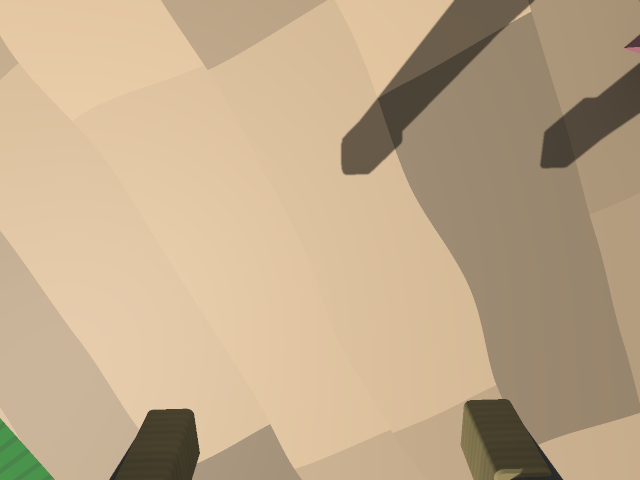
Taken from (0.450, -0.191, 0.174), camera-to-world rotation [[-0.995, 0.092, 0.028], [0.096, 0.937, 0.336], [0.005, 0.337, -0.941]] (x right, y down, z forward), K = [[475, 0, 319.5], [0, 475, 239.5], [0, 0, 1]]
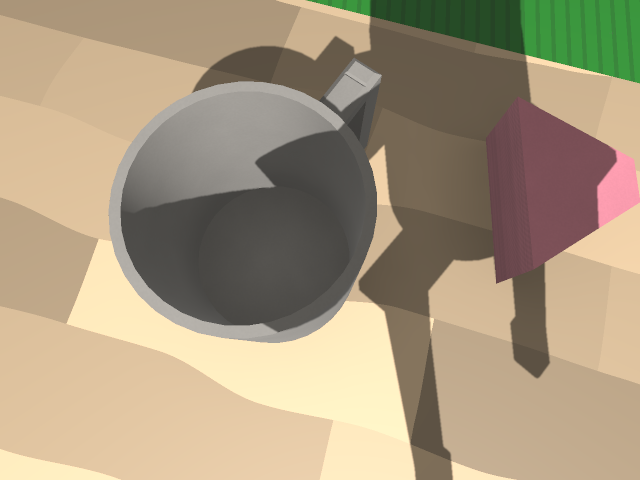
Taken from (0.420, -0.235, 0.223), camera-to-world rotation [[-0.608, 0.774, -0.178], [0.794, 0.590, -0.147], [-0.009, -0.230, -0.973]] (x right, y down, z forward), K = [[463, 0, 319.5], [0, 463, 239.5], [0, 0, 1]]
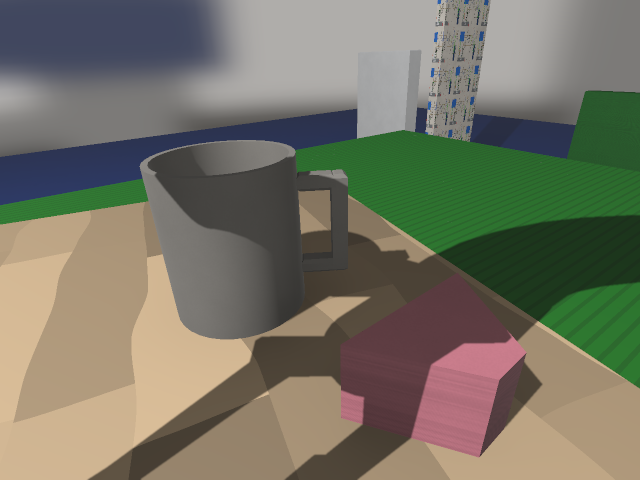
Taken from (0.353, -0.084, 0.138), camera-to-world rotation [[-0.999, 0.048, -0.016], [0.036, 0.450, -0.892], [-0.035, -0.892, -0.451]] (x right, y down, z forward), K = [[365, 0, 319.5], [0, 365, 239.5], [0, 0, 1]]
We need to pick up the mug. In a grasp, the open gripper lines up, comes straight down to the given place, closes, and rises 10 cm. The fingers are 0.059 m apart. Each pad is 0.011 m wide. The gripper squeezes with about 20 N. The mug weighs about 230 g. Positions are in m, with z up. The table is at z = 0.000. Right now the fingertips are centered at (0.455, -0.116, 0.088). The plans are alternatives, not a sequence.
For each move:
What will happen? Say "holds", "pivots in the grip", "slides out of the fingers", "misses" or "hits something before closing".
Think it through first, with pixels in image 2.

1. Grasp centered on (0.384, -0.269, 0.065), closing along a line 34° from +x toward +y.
Open fingertips: (305, 290) and (316, 132)
Their height above the table: 0.065 m
Way in: a finger hits the mug at (292, 313).
Answer: hits something before closing

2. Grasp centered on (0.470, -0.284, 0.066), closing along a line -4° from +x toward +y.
Open fingertips: (44, 454) and (177, 311)
Their height above the table: 0.066 m
Way in: a finger hits the mug at (168, 315).
Answer: hits something before closing
